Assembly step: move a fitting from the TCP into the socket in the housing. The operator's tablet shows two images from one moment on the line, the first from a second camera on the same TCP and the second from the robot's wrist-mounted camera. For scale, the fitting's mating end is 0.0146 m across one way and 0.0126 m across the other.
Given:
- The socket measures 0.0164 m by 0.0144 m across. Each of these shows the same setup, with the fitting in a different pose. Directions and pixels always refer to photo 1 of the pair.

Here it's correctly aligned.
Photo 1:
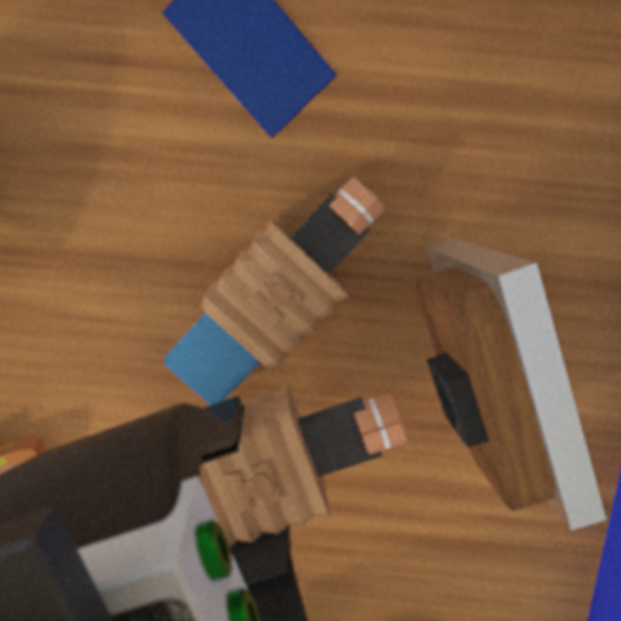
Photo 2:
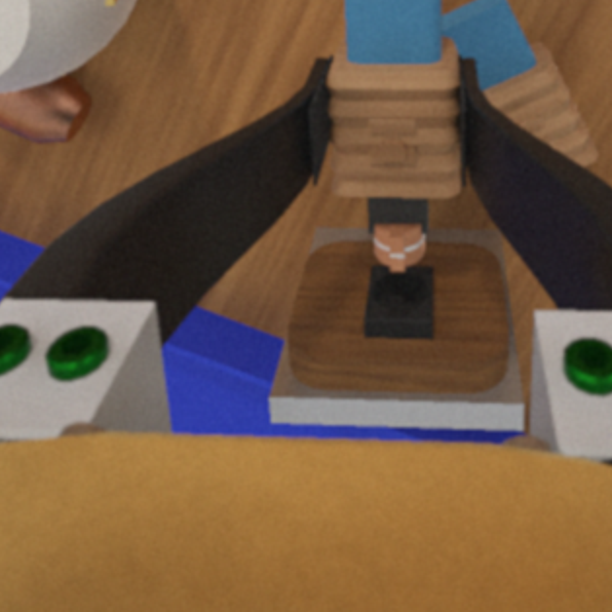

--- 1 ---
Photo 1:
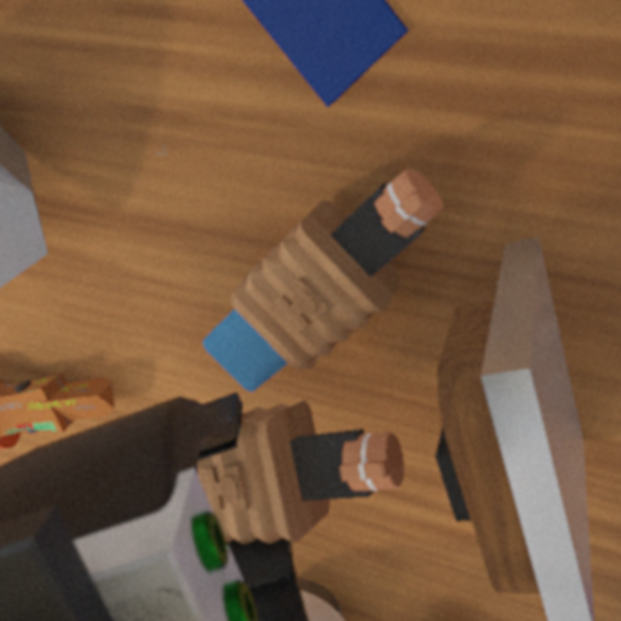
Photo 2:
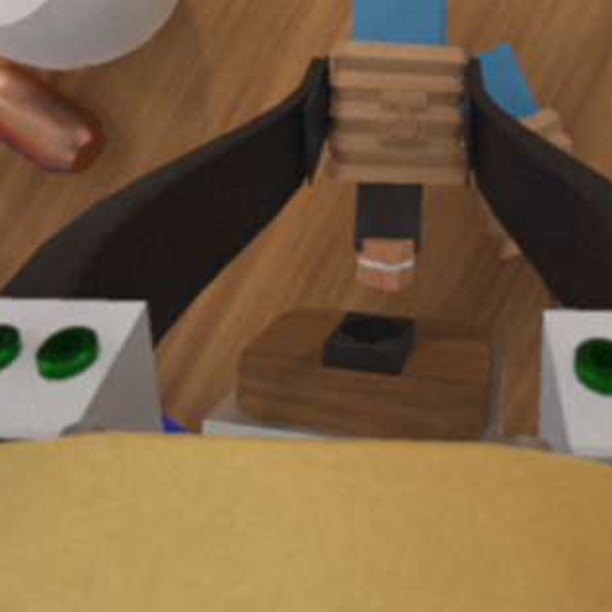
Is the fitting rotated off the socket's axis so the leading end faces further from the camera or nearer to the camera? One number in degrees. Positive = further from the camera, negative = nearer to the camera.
0
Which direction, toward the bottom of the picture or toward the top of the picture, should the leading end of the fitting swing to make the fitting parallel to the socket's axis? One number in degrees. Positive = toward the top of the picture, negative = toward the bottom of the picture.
0
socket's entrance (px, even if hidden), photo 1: (451, 459)

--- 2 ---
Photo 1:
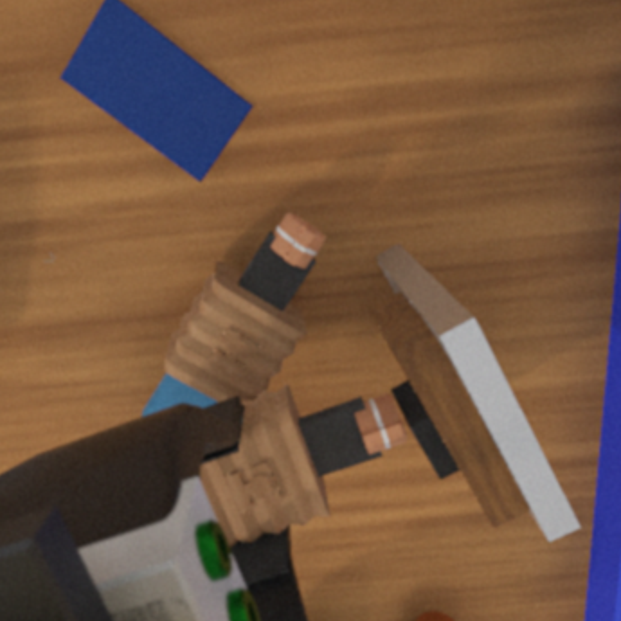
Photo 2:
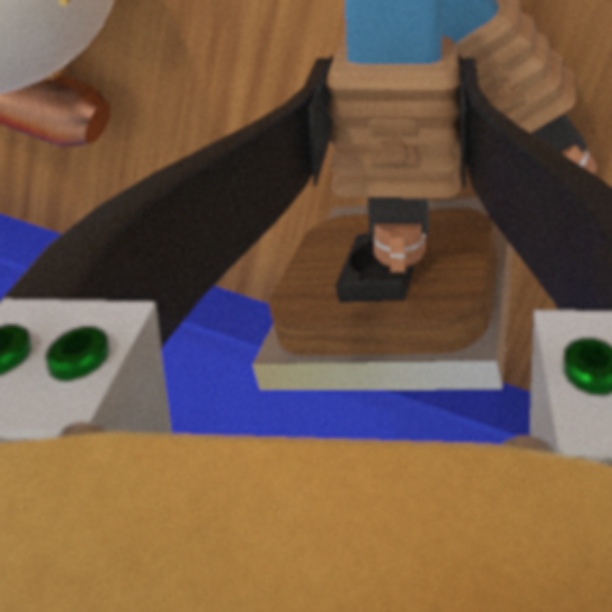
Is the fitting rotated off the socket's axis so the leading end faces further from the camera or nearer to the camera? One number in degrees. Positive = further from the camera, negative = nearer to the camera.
5
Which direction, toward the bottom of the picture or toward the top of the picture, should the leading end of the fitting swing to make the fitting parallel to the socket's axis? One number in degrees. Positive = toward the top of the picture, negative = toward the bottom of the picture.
9
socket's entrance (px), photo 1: (413, 433)

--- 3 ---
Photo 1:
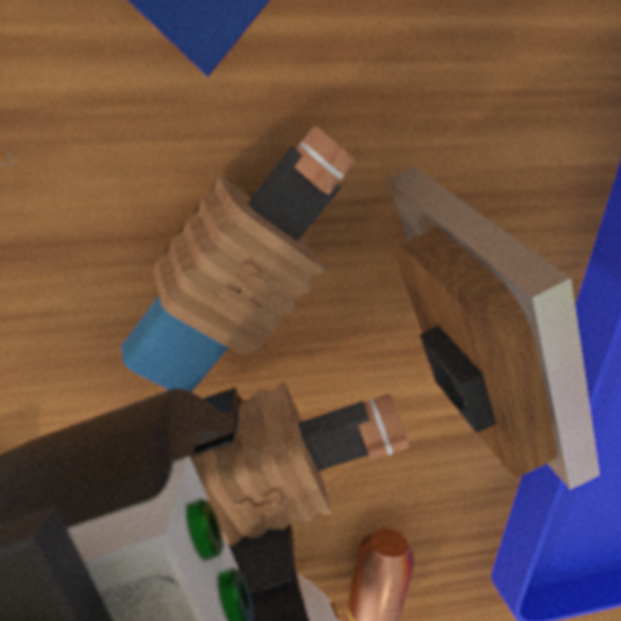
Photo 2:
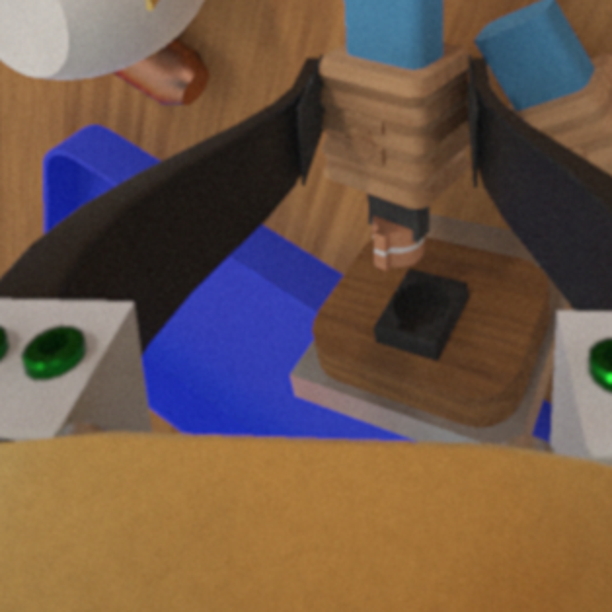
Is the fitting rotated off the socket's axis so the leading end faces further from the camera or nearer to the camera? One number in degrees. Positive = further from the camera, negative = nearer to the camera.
-3
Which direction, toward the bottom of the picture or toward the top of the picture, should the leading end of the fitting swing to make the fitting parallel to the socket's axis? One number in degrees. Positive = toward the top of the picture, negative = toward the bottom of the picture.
8
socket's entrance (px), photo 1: (446, 383)
